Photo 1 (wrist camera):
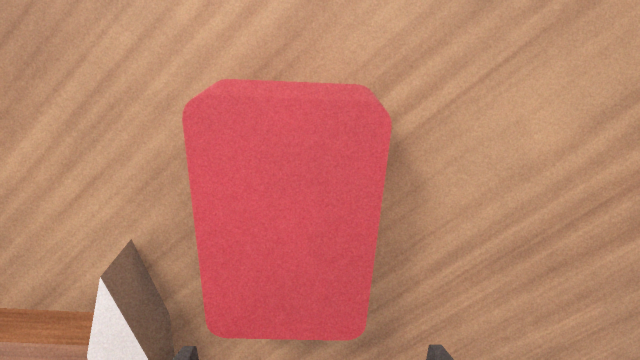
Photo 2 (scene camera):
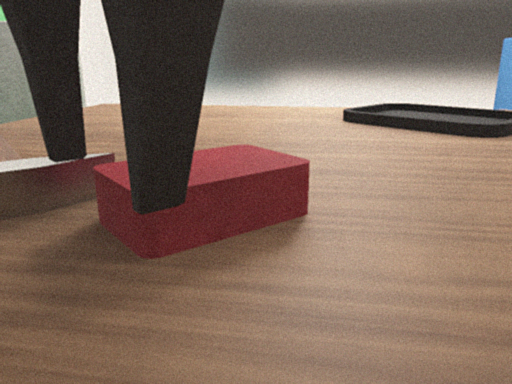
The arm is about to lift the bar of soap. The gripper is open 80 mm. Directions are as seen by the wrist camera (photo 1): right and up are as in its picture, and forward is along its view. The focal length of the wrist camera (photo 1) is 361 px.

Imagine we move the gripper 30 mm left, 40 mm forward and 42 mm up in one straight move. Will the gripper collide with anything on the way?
Yes.
